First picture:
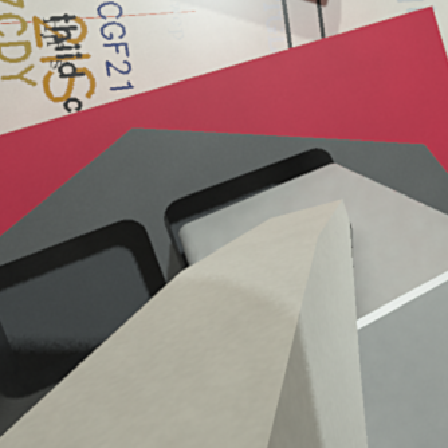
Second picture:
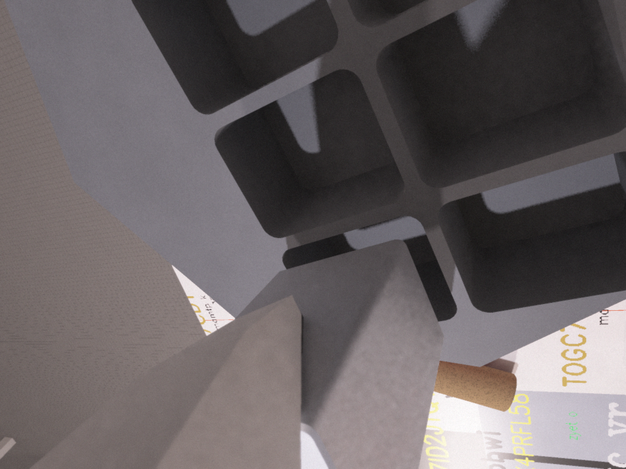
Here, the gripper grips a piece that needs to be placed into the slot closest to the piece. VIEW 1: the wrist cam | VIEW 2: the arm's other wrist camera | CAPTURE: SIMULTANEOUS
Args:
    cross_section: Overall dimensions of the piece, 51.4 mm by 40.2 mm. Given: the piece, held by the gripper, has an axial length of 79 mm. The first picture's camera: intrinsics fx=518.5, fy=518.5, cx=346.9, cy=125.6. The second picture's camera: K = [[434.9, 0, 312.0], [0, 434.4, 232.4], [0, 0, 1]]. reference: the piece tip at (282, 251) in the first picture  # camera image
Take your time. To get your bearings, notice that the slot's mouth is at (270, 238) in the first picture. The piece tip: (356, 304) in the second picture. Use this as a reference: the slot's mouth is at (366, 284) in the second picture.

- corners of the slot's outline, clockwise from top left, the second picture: (276, 252), (416, 211), (461, 317), (327, 340)
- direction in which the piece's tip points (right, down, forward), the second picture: [0.37, -0.38, 0.85]
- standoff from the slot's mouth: 14.0 mm

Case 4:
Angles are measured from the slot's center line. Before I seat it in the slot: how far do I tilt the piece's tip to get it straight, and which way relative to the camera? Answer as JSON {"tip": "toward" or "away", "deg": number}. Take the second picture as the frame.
{"tip": "toward", "deg": 5.3}

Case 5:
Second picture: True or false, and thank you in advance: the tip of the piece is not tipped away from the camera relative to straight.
False

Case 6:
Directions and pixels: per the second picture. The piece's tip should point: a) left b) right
a
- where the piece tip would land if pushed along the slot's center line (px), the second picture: (364, 281)

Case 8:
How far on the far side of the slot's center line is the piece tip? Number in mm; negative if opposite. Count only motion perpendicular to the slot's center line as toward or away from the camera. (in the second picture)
-0.9

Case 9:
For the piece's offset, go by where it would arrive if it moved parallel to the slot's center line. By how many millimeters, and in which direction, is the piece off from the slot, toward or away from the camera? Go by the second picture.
0.9 mm toward the camera
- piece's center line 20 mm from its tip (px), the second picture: (338, 337)
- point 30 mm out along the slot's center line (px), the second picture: (348, 338)
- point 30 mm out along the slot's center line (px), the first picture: (293, 260)
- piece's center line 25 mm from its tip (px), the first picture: (309, 283)

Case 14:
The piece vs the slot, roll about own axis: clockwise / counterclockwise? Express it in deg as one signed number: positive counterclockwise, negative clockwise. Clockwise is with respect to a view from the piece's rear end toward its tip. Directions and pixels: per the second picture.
0.9
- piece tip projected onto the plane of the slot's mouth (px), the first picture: (272, 242)
